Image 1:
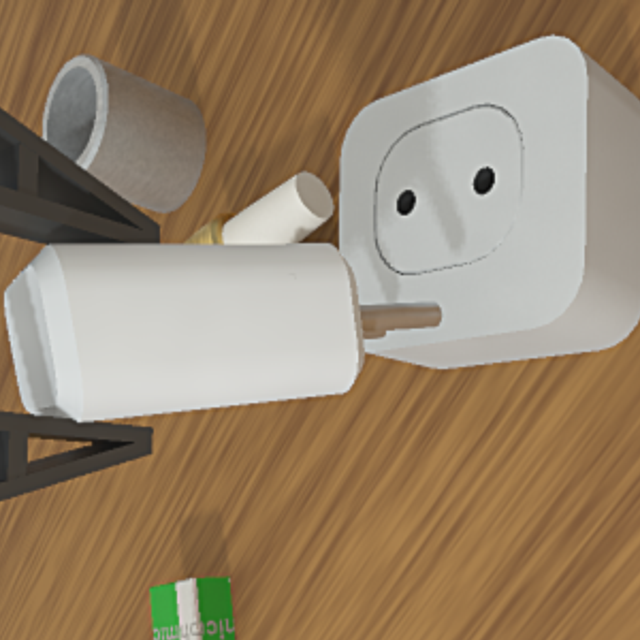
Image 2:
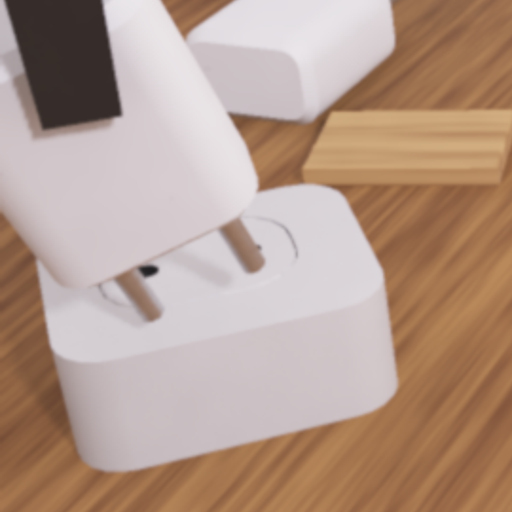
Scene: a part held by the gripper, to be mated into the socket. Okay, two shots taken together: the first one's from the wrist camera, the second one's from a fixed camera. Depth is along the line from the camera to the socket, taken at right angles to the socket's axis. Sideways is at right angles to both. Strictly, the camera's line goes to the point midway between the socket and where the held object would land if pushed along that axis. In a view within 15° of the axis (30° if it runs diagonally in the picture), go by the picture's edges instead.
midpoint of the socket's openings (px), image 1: (443, 192)
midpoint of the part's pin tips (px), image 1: (408, 320)
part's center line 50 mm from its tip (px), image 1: (126, 338)
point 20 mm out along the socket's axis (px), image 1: (369, 156)
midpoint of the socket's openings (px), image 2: (197, 260)
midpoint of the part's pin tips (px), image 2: (204, 290)
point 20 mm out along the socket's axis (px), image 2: (178, 164)
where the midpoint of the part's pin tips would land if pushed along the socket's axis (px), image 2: (212, 329)
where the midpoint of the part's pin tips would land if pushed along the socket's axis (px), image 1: (436, 328)

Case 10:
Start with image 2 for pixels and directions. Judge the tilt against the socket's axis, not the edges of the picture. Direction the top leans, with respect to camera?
Toward the camera.

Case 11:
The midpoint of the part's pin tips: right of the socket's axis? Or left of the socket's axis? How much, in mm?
right, 0.3 mm

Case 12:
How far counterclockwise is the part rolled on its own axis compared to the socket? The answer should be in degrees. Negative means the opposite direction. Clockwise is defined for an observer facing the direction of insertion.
-2

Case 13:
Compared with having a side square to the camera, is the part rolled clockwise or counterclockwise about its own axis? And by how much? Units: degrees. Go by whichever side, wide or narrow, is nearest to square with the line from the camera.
clockwise, 11 degrees

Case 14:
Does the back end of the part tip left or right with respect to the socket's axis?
left

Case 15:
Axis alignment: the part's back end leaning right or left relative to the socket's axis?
left

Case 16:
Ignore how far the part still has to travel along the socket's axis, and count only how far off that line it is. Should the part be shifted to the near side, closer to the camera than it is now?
No

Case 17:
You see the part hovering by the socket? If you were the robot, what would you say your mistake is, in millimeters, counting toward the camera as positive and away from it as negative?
+25.8 mm

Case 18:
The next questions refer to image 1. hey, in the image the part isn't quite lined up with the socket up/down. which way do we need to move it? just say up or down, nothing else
up

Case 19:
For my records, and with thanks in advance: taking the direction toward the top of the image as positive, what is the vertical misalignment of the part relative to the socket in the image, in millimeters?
-23.9 mm
